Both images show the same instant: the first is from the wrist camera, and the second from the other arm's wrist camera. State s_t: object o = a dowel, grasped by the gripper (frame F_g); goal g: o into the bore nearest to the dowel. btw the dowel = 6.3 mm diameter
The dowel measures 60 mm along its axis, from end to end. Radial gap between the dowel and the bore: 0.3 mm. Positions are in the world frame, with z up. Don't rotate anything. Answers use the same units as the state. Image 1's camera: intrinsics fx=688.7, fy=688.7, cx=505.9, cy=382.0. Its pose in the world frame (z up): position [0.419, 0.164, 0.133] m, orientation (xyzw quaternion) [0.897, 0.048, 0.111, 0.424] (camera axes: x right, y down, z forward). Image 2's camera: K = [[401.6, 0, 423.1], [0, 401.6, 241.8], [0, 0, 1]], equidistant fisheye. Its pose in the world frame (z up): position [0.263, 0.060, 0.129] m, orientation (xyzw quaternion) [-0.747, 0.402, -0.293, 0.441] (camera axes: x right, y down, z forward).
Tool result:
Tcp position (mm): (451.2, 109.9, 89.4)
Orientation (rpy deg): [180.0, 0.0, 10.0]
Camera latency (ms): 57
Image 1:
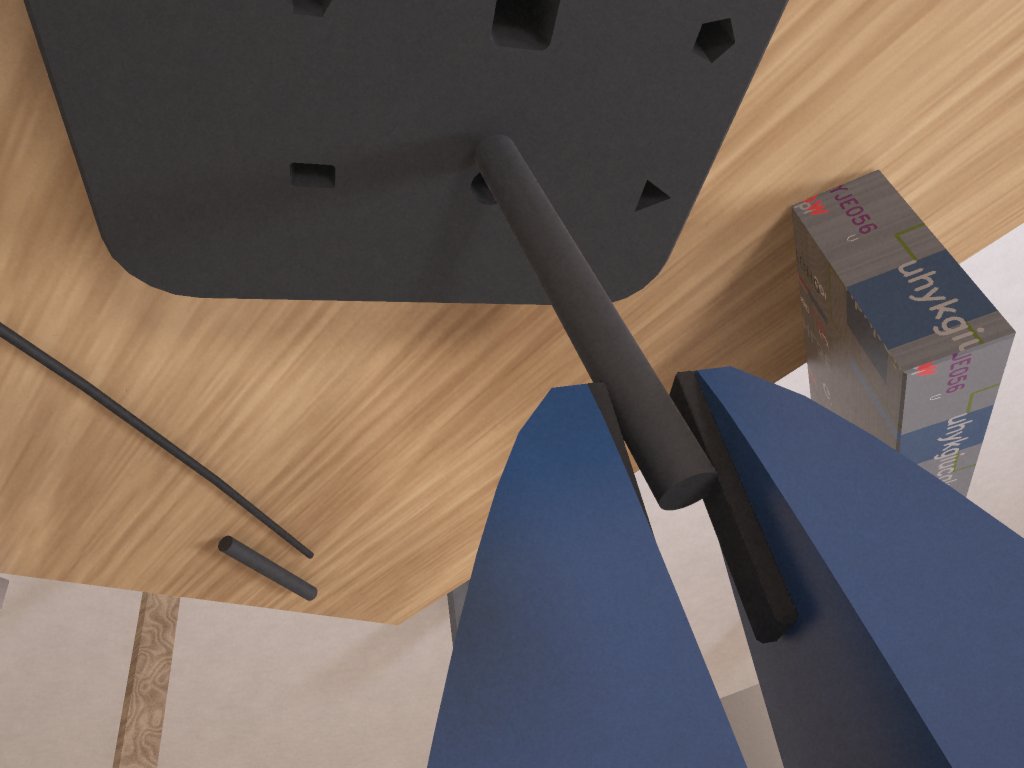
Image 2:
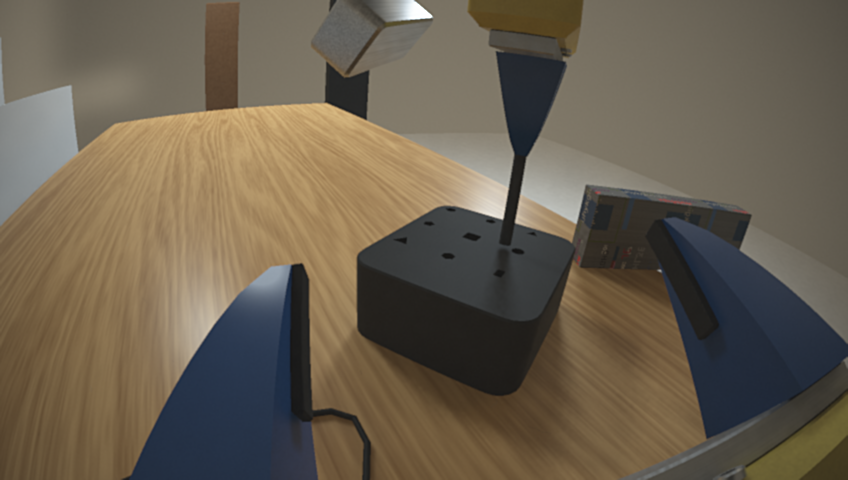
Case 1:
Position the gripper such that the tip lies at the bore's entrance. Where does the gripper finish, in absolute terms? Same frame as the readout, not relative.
(452.4, 102.6, 87.0)
